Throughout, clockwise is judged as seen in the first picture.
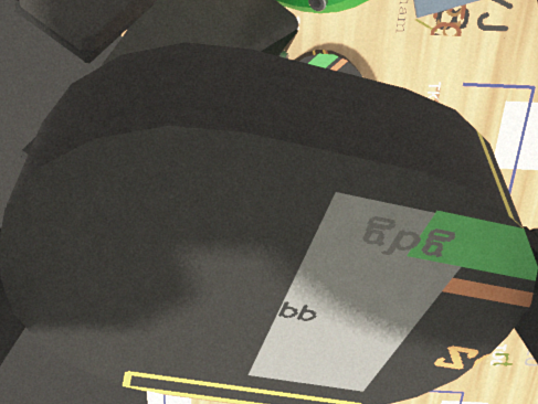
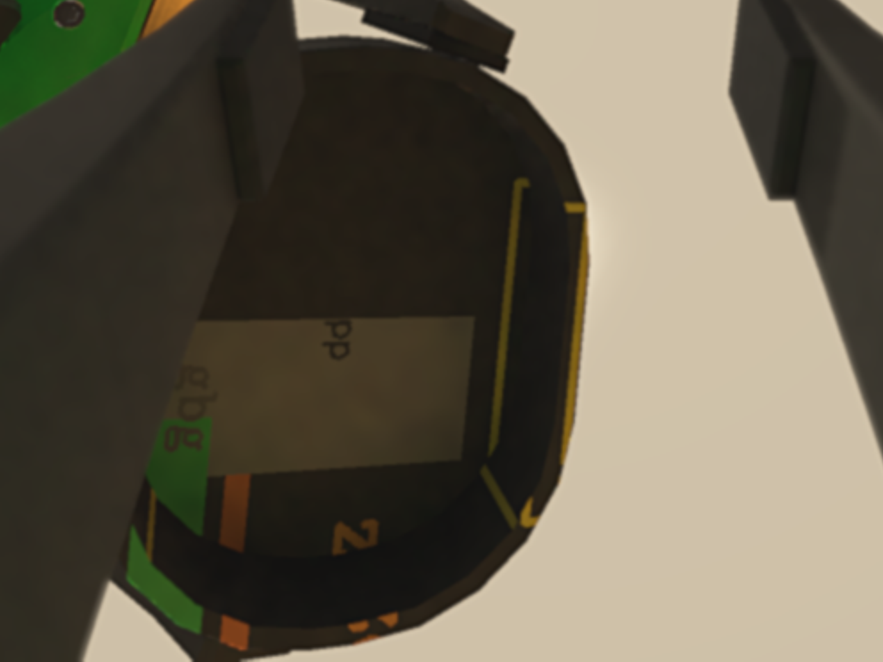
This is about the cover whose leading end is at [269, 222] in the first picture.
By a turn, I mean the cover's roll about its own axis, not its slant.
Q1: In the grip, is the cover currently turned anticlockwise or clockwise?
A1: clockwise
